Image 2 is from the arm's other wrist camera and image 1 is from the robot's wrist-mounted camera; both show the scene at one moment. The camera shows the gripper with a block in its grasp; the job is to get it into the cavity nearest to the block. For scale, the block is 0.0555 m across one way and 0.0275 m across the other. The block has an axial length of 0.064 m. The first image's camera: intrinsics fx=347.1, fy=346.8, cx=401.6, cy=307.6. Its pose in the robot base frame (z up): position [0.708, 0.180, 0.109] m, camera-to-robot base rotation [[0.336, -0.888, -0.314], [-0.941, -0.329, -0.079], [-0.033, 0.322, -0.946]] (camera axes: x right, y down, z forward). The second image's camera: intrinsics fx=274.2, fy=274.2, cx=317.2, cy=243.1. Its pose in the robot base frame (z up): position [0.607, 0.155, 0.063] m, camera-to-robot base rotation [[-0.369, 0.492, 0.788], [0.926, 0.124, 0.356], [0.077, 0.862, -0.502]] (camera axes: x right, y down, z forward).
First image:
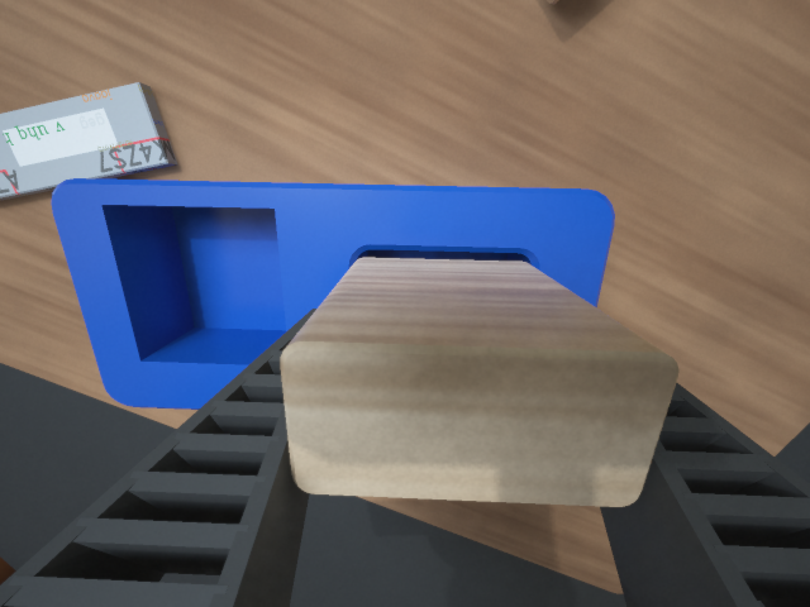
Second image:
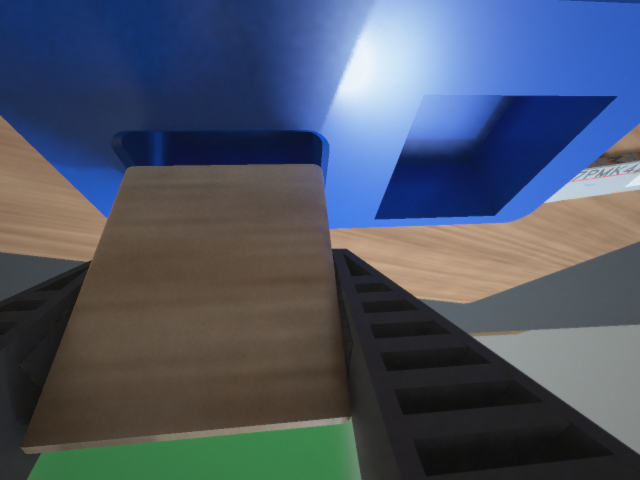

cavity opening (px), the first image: (441, 297)
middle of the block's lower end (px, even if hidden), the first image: (440, 301)
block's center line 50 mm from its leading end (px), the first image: (459, 384)
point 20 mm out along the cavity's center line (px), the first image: (447, 318)
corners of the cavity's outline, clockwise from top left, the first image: (354, 250), (536, 254), (523, 342), (356, 337)
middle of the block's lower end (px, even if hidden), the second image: (235, 194)
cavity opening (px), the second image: (232, 175)
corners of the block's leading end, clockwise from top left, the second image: (126, 166), (319, 163), (315, 215), (165, 220)
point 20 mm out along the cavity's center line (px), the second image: (227, 225)
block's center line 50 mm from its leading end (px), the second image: (219, 360)
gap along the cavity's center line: 7.4 mm
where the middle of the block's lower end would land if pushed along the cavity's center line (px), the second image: (236, 178)
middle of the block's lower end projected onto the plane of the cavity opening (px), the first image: (438, 294)

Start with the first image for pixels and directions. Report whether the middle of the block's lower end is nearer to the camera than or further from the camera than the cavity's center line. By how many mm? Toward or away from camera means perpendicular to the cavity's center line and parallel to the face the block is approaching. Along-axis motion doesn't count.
nearer, 1.4 mm

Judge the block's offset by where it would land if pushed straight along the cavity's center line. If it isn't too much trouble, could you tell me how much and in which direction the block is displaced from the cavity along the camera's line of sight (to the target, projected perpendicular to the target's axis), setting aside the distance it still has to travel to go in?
1.4 mm toward the camera

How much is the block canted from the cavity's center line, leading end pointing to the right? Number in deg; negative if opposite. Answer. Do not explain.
0
